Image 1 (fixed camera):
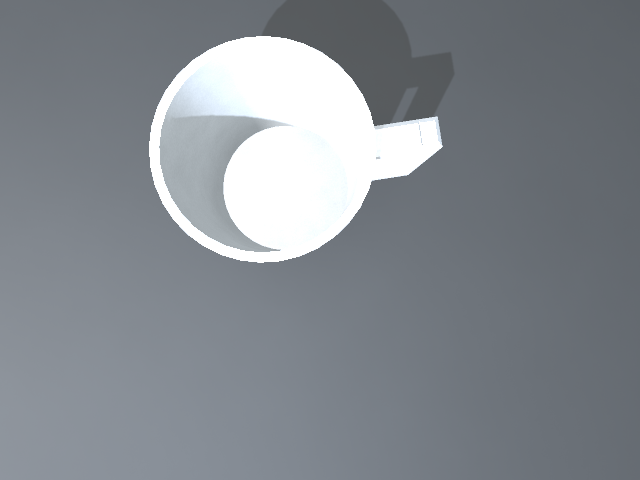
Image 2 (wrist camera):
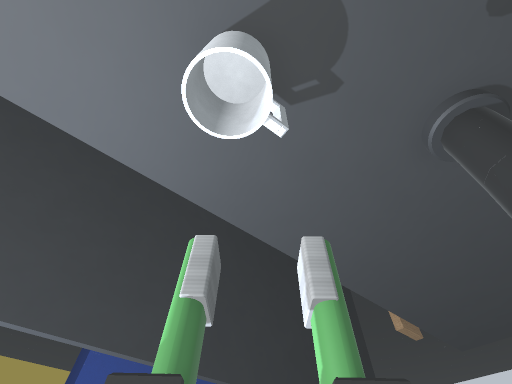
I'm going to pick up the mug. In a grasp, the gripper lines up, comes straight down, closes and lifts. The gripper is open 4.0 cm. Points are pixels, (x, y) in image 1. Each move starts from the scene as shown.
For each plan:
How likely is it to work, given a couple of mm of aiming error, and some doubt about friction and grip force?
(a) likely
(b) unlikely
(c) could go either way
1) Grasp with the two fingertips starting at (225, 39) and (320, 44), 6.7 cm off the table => b
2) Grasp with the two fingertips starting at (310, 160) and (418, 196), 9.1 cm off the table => c
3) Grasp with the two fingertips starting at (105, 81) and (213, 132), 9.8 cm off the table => b
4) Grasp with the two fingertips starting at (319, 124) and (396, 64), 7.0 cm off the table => a
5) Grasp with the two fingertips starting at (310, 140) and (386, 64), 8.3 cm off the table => a
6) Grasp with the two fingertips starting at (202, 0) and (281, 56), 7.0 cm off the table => b
